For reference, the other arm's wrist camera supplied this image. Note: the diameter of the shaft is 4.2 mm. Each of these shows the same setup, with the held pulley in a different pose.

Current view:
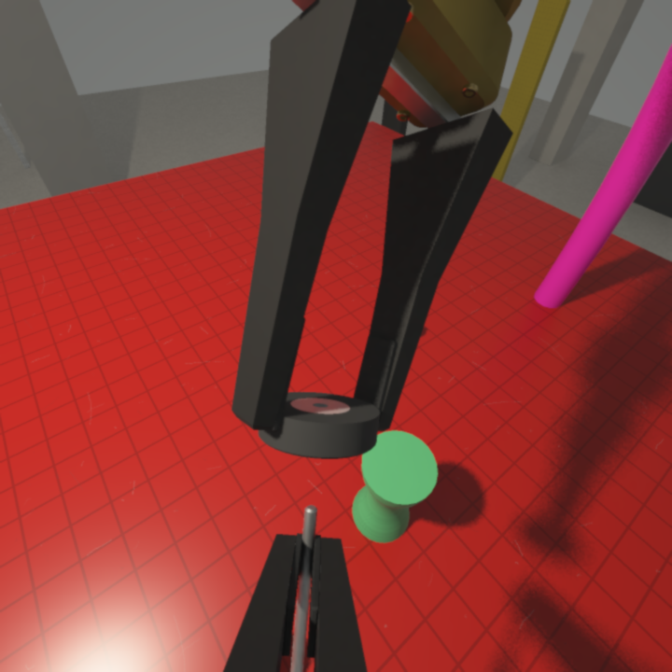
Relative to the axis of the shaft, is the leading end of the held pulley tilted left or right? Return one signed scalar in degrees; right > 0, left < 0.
0
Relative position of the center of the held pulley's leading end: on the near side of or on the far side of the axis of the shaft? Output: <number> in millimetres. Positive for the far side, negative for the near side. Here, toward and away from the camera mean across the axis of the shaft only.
0
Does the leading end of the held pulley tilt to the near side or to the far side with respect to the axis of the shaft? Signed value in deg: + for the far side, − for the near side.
0
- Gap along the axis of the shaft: 24 mm

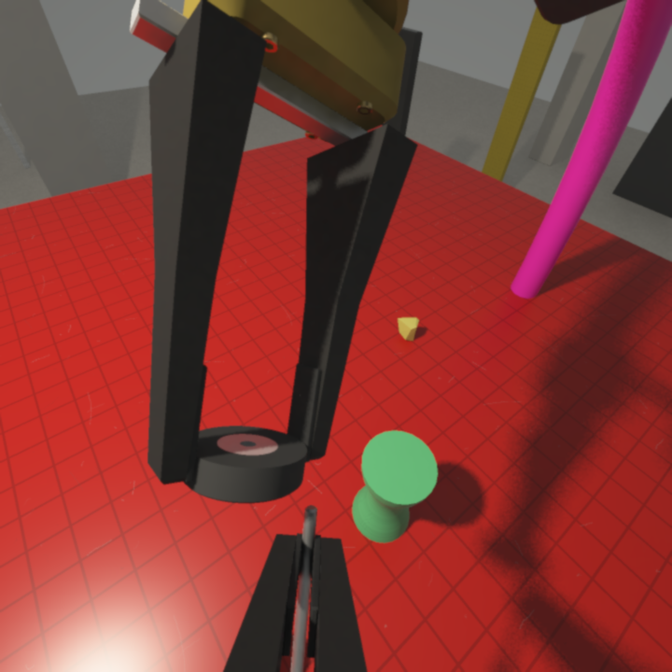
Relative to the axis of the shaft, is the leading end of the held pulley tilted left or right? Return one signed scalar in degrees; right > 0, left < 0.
-3
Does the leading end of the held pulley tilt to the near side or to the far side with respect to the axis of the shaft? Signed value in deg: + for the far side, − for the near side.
-1
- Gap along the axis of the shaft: 9 mm

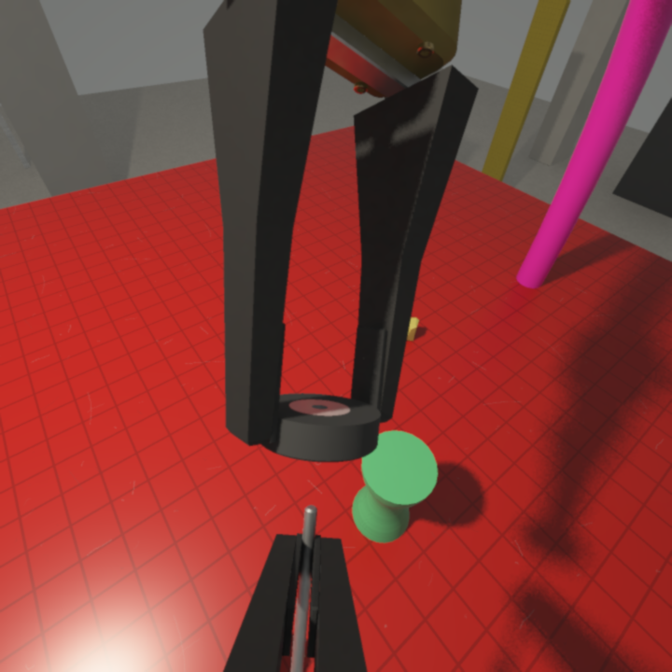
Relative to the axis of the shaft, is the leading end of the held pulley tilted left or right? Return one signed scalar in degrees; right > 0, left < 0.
0
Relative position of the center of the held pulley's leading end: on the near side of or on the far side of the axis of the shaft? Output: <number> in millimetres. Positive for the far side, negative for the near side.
-3
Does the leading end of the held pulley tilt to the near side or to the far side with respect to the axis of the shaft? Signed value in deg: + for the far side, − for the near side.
0
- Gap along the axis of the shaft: 24 mm
